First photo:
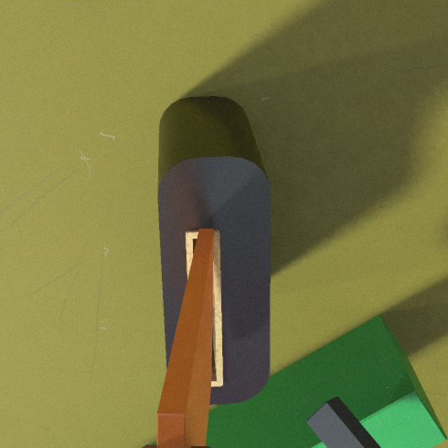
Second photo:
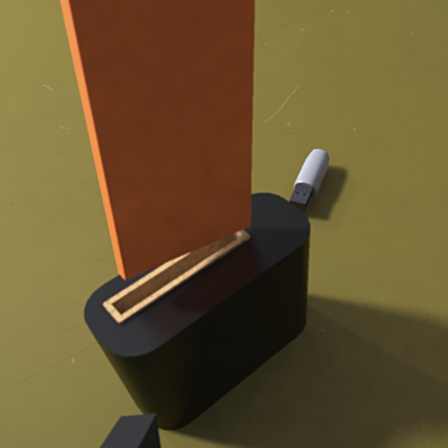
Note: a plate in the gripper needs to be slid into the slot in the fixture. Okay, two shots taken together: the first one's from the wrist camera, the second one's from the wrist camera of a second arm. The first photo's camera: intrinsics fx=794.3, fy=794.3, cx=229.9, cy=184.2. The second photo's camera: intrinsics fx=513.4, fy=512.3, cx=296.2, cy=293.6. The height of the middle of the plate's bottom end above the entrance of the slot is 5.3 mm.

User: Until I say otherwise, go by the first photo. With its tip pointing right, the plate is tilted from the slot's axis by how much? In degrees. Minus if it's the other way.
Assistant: 5

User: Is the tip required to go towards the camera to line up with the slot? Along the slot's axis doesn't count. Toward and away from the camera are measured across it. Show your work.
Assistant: The first photo: tip at (205, 308), slot at (205, 312)
The second photo: tip at (189, 248), slot at (179, 267)
Let g be the gap along the axis, d the offset away from the first photo's camera, and s the offset to the right in the first photo
s ≈ 0.2 mm
In the first photo it looks -1.1 mm out along the axis: 0.52 g + 0.85 d = -1.1
In the second photo it looks 4.8 mm out along the axis: 0.64 g - 0.34 d - 0.69 s = 4.8
Solving: g = 5.3 mm, d = -4.5 mm
Answer: No

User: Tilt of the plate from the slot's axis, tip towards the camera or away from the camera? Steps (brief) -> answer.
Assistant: If it were straight, the plate would be seen about 31° from end-on
It's seen about 21° from end-on
Its rear end leans 31 - 21 = 10° towards the camera, so its tip points away from the camera
Answer: Away

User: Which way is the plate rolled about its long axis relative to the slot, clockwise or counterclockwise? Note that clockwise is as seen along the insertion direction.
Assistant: Clockwise
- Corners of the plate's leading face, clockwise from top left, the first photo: (199, 228), (214, 228), (211, 385), (196, 384)
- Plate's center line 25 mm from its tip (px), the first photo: (200, 346)
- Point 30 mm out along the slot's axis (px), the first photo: (211, 379)
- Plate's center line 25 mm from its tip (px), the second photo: (182, 175)
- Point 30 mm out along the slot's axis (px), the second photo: (159, 195)
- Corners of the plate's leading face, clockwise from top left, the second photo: (118, 273), (243, 221), (250, 227), (125, 281)
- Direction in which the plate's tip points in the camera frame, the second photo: [-0.08, 0.72, 0.69]
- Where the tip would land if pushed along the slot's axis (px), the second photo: (191, 259)
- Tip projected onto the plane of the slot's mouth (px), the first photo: (204, 298)
